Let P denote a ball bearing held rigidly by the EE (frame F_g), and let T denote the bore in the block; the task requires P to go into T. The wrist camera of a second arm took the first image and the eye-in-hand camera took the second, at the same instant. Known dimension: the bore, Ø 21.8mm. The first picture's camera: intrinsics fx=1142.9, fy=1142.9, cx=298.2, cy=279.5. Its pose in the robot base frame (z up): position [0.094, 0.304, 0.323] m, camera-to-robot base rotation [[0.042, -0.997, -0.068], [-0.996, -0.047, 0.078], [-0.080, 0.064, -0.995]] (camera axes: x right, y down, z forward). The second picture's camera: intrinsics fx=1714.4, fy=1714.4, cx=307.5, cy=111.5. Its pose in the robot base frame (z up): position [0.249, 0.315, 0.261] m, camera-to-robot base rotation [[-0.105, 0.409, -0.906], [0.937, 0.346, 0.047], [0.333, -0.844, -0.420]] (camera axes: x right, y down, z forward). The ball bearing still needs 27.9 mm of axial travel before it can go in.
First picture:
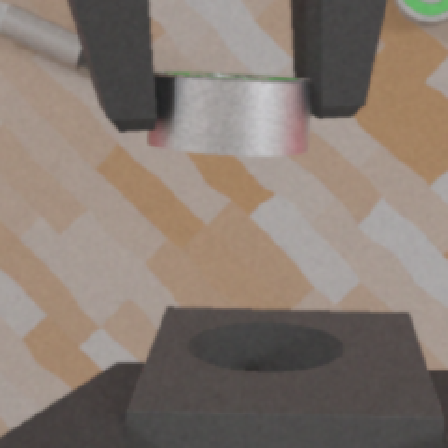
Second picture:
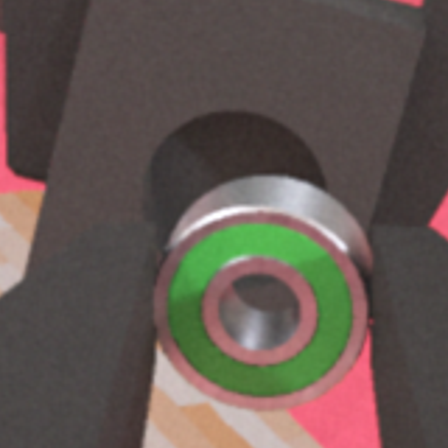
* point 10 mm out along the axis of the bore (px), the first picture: x=267, y=276

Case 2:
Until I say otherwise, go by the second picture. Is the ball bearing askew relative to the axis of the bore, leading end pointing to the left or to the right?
right

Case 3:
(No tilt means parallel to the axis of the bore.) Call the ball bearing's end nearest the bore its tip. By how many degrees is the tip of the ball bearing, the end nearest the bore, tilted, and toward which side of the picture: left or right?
2° to the right

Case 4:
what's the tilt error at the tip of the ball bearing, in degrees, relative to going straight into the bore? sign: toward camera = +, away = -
+3°

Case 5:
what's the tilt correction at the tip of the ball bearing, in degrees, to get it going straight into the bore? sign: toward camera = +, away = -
-3°

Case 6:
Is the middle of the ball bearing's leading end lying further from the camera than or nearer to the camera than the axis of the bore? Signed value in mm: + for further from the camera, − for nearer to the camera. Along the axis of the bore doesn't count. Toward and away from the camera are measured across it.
-1.9

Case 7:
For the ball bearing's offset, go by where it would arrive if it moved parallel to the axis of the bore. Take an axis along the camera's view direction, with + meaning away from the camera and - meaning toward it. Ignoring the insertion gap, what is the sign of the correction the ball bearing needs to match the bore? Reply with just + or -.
+
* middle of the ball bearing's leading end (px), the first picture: x=228, y=146
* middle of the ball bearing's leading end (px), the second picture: x=269, y=275
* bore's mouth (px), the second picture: x=234, y=201
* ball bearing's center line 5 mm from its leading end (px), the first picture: x=230, y=108
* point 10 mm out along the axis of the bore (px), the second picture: x=227, y=227
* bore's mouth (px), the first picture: x=266, y=345
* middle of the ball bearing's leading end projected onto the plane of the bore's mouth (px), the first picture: x=226, y=349
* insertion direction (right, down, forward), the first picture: [-0.03, 0.96, 0.26]
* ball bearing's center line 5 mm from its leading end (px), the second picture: x=264, y=295
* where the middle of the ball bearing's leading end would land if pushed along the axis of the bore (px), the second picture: x=283, y=196
